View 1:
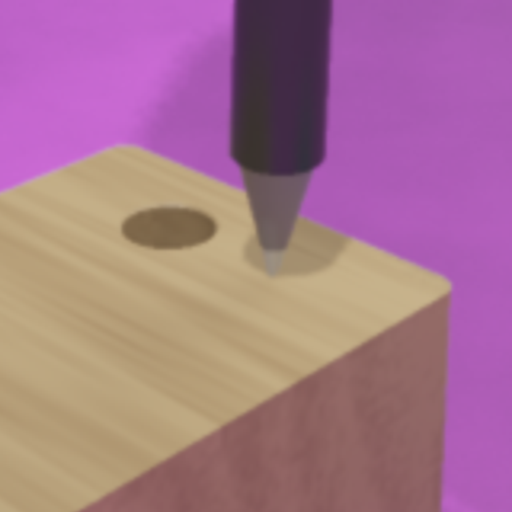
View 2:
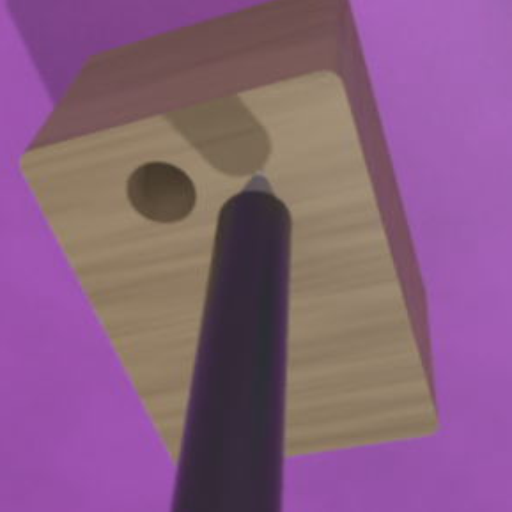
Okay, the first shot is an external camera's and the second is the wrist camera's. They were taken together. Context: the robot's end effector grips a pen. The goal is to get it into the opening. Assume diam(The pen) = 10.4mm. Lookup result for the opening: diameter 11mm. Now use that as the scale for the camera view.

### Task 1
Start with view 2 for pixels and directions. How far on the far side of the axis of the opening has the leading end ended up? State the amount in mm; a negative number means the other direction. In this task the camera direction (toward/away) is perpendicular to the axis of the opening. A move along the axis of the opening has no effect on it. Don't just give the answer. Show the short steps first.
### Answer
View 2: leading end at (259, 172), opening at (160, 194)
View 1: leading end at (272, 274), opening at (168, 225)
Let g be the gap along the axis, d the offset away from view 2's camera, and s the offset to the right in view 2
s ≈ 13.7 mm
In view 2 it looks -8.4 mm out along the axis: 0.53 g + 0.85 d - 0.08 s = -8.4
In view 1 it looks -5.1 mm out along the axis: 0.89 g - 0.09 d - 0.44 s = -5.1
Solving: g = 0.2 mm, d = -8.7 mm
=> -8.7
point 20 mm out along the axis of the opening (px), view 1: (169, 61)
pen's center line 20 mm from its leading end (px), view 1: (278, 105)
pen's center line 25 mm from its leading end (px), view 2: (250, 265)
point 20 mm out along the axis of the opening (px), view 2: (134, 265)
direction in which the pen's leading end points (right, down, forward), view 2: [0.07, -0.60, 0.80]
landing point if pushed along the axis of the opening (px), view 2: (259, 172)
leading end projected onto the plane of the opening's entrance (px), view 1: (272, 275)
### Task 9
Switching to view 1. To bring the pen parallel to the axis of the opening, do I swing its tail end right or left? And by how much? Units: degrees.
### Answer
1 degree left
